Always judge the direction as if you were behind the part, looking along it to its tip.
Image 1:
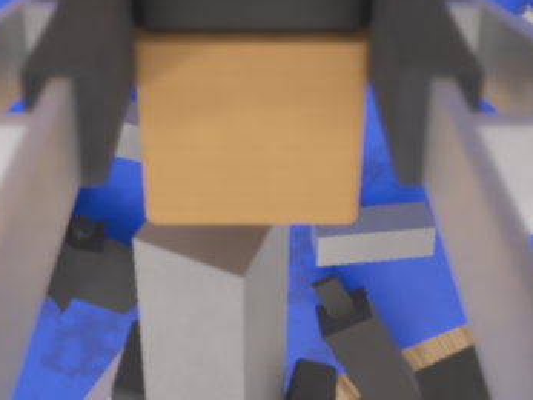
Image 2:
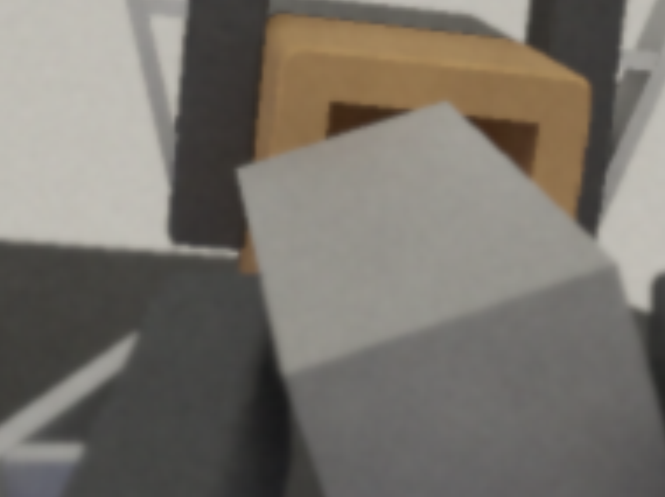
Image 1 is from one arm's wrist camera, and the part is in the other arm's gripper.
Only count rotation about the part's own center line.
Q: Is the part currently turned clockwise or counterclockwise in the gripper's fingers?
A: Counterclockwise
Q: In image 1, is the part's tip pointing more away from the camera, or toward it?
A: Toward
